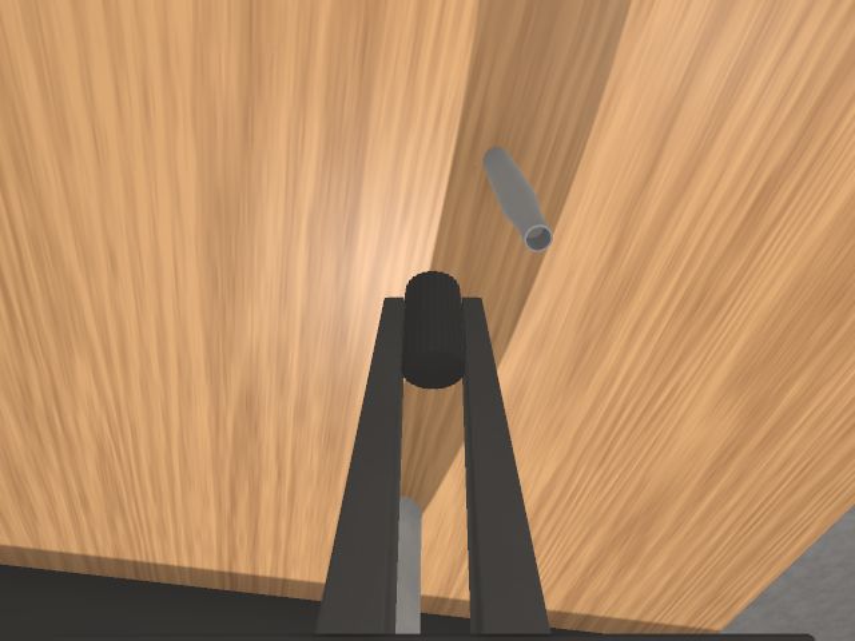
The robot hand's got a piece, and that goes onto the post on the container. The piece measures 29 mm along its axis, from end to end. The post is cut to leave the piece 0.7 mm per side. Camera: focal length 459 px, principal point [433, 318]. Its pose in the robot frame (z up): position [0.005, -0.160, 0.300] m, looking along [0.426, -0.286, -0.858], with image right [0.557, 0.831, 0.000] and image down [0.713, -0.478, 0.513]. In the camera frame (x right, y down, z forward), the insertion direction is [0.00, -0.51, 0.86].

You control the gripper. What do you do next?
Tilt the piece's back end 4.5° to the right and 15.3° toward the viewer, pivoting on its leading end. Move the piece 37.8 mm to the right and 13.0 mm away from the viewer. Then push it straight on.
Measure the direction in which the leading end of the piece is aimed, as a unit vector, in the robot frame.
[-0.23, 0.15, -0.96]
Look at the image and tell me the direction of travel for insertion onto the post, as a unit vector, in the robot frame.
[0.00, 0.00, -1.00]
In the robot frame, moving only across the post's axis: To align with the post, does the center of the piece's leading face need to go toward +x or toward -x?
+x
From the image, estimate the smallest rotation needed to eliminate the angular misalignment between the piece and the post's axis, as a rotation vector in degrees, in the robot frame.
[-9, -13, 0]
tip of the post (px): [538, 238]
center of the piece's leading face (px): [432, 291]
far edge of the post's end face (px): [541, 251]
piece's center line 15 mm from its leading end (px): [433, 329]
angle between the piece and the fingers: 8.5°
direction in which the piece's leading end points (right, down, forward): [0.00, -0.73, 0.68]
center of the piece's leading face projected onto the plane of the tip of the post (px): [432, 236]
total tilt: 15.9°
